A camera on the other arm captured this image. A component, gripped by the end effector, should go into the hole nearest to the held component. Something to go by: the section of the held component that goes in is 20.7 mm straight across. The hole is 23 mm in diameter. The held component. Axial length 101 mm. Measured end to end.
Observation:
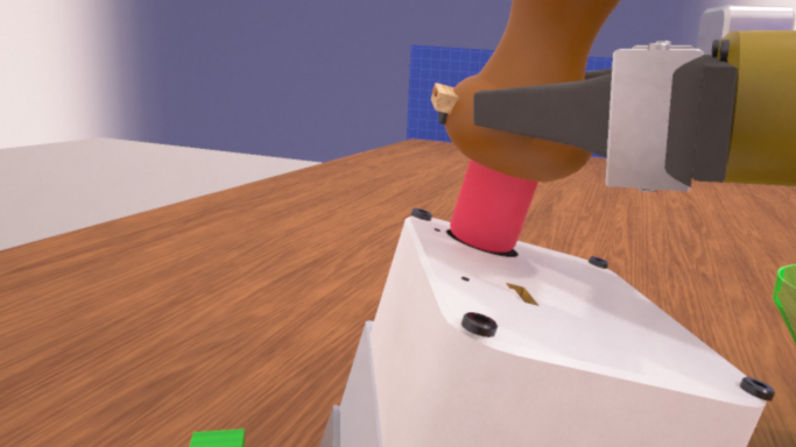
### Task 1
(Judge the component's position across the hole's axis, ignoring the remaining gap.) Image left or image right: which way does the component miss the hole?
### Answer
Image left

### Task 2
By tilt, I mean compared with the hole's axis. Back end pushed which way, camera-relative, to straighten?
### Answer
Away from the camera.

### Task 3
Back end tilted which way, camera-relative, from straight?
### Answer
Toward the camera.

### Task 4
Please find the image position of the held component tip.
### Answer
(482, 236)

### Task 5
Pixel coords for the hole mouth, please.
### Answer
(482, 242)

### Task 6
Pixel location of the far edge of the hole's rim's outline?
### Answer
(484, 235)

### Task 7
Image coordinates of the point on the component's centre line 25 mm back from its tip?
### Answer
(508, 158)

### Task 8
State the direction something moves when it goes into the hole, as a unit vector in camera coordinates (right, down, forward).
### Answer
[-0.31, 0.93, 0.19]

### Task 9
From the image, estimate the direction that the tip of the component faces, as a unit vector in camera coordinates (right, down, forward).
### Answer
[-0.29, 0.89, 0.36]

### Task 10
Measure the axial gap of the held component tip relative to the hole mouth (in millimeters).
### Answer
1.8 mm

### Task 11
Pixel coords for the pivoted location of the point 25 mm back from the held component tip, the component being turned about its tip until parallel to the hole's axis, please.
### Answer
(508, 156)

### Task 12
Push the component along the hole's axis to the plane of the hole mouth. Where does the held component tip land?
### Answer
(480, 241)
